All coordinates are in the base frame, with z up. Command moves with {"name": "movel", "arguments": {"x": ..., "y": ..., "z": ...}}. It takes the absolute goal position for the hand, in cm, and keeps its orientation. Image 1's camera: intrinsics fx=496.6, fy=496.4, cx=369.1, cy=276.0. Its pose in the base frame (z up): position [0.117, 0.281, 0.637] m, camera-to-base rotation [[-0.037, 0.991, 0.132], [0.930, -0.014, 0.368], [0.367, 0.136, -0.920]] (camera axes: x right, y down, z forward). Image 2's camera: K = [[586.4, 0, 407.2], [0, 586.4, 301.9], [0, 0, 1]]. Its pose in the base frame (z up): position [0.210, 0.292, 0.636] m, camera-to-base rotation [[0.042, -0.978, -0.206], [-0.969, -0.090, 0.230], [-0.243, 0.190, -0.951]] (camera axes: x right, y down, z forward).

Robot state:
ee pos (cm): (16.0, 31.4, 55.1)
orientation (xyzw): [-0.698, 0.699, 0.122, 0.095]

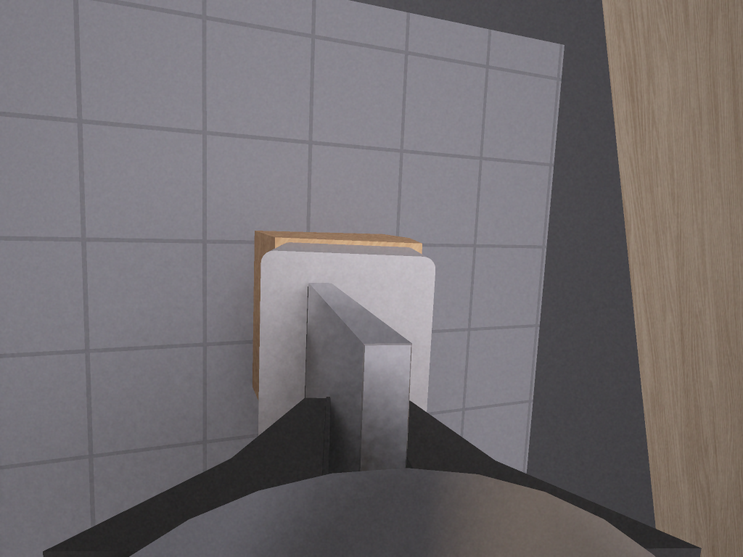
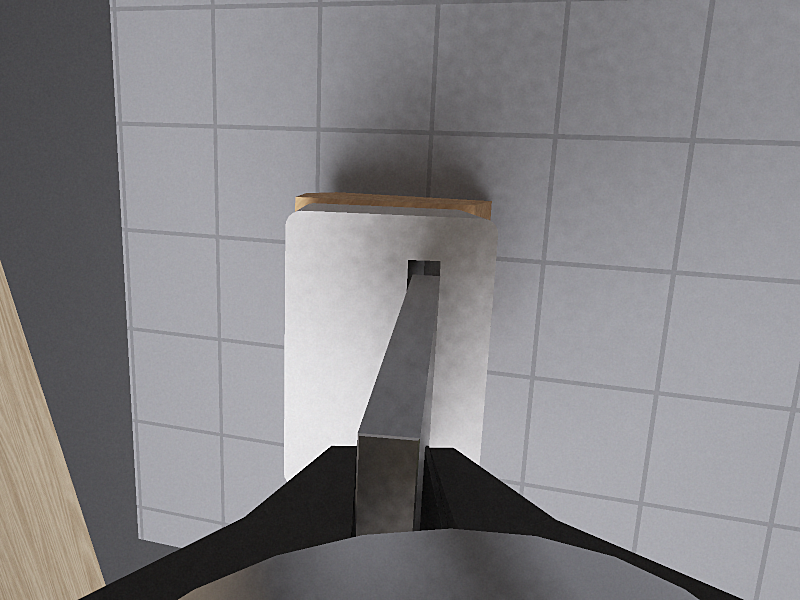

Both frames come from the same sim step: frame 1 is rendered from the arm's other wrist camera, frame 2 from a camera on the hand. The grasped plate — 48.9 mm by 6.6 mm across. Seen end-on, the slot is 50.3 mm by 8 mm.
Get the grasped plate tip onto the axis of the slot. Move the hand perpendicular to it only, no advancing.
{"name": "movel", "arguments": {"x": 16.2, "y": 31.4, "z": 55.1}}

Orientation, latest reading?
[-0.698, 0.699, 0.122, 0.095]
